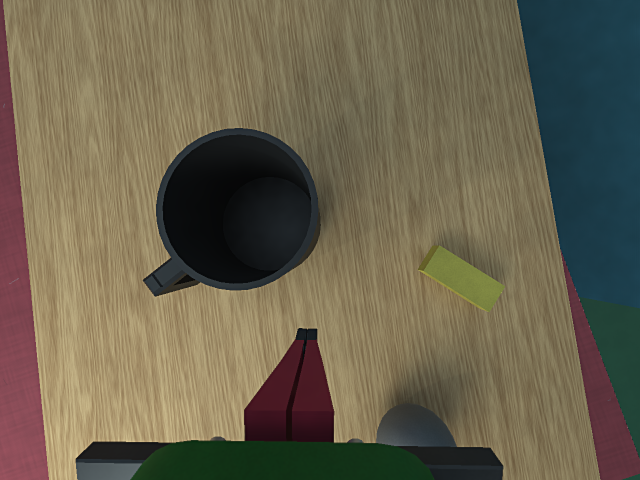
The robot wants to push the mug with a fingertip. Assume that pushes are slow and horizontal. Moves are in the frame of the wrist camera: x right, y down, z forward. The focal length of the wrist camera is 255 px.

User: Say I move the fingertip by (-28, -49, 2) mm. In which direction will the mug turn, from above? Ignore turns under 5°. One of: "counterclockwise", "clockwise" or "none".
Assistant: none

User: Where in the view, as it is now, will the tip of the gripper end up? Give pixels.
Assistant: (257, 257)

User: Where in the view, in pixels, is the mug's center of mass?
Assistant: (253, 224)

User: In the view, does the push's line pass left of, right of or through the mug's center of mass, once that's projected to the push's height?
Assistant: Through it

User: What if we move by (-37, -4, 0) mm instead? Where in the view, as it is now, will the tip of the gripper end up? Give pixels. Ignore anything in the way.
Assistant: (241, 337)

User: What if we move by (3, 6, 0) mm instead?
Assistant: (312, 356)
